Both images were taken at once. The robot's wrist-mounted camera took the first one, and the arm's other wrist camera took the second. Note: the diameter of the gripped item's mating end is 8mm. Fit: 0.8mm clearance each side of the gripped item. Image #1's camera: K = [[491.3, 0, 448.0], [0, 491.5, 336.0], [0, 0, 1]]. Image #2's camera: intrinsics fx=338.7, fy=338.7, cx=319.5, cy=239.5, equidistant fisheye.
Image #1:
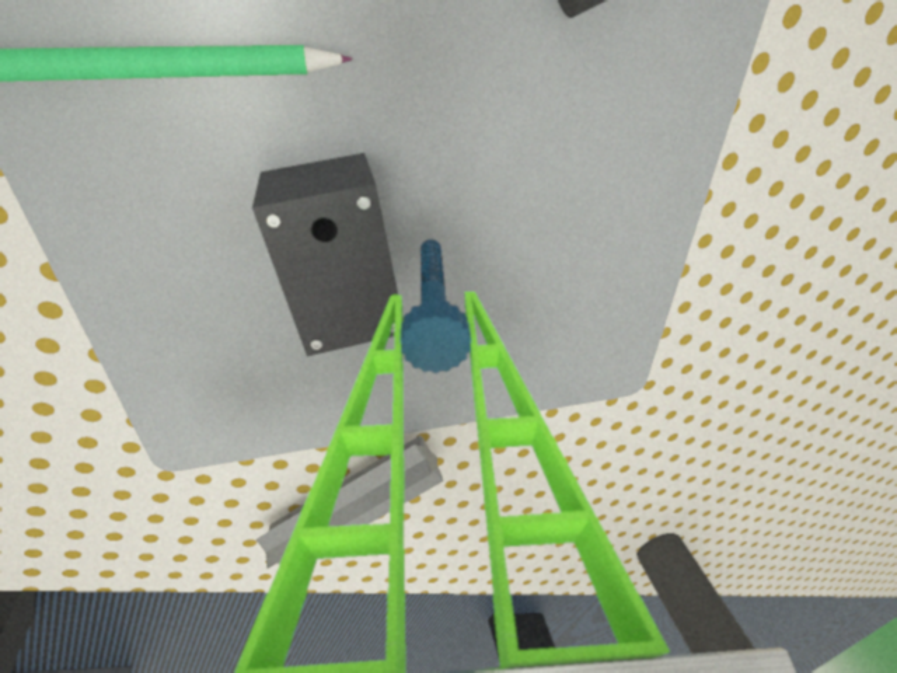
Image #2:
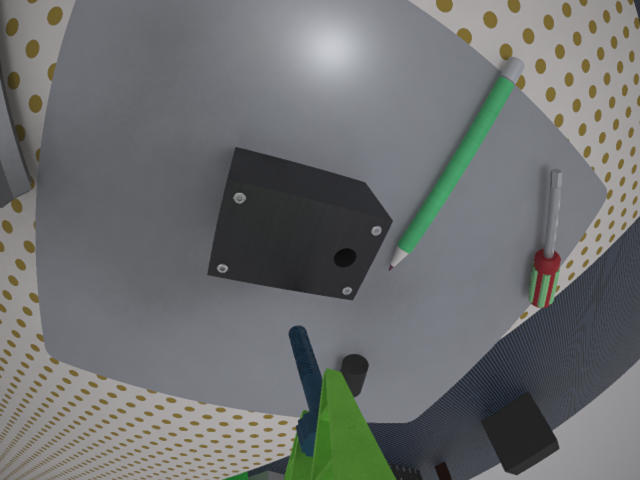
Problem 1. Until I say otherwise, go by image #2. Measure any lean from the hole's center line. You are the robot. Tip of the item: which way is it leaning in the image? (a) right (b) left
b

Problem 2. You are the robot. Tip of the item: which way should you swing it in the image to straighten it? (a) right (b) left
a

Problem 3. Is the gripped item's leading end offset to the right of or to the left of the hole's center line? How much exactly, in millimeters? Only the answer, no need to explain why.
27 mm left

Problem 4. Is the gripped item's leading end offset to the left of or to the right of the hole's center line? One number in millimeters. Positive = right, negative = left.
-27

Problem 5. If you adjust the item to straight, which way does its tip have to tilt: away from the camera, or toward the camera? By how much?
Toward the camera, 8.7 degrees

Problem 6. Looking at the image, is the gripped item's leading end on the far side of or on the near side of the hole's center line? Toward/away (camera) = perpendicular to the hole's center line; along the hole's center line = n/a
Far side

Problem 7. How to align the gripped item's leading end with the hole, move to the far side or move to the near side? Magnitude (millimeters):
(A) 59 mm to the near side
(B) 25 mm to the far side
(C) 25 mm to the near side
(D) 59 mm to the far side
C
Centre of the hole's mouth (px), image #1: x=324, y=230
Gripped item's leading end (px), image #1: x=430, y=248
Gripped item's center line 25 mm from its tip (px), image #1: x=432, y=283
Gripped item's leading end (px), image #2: x=297, y=332
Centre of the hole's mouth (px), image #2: x=345, y=257
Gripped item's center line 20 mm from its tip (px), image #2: x=306, y=362
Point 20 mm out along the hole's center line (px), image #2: x=357, y=289
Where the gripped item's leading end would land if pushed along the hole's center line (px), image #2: x=294, y=316
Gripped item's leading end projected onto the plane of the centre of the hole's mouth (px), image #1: x=425, y=237
